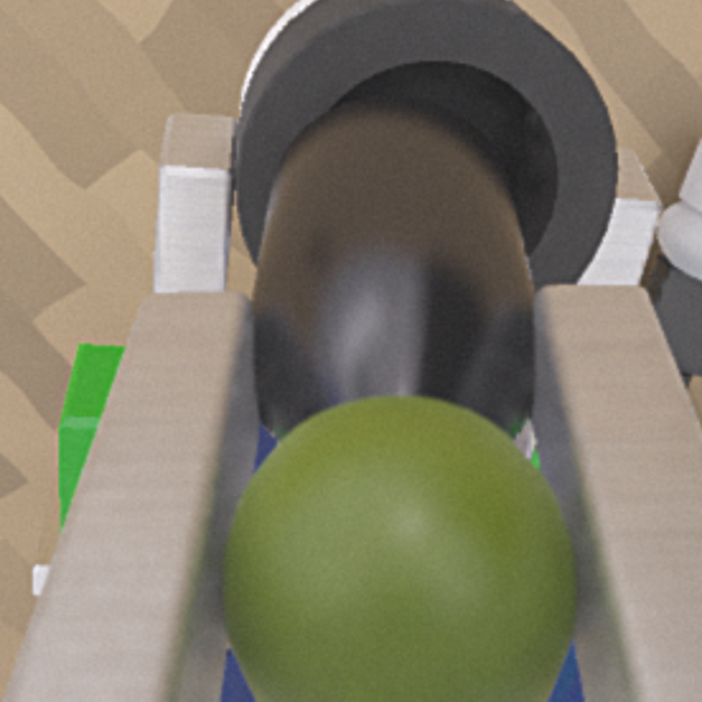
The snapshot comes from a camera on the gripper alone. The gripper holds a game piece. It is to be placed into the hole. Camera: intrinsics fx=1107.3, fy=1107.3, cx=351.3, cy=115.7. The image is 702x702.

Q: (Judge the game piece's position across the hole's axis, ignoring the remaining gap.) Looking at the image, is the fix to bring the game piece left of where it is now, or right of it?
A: The fix is to bring it right.
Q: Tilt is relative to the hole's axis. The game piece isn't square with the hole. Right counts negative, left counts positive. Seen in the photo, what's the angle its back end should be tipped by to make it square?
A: -8°
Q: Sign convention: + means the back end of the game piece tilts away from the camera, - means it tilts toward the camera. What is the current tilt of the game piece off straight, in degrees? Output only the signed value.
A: +5
